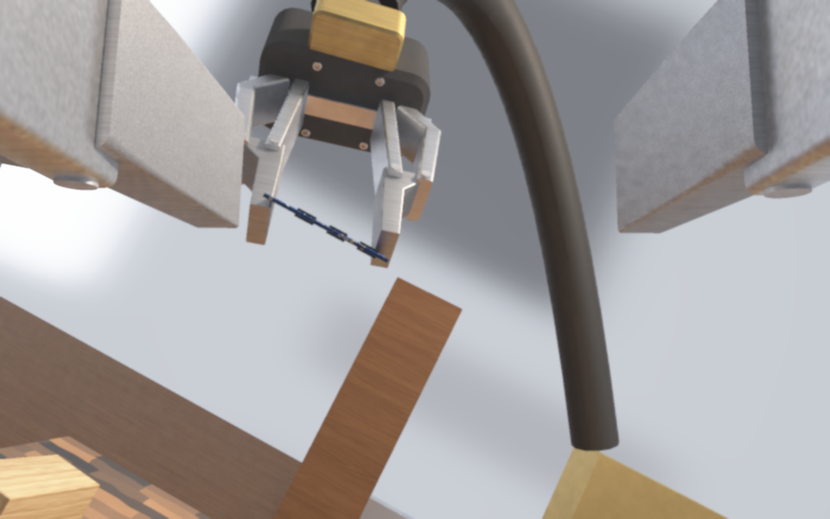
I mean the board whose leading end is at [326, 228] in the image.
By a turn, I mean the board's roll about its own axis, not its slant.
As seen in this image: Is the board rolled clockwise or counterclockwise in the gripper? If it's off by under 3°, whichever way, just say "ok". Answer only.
Clockwise
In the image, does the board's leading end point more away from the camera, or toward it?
Toward
